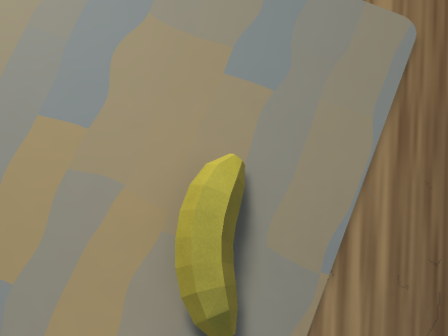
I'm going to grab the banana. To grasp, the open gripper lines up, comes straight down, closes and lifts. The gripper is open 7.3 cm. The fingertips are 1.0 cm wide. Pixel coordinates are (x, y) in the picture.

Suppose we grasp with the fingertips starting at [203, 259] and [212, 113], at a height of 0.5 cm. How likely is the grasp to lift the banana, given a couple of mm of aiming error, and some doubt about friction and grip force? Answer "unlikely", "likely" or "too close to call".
unlikely
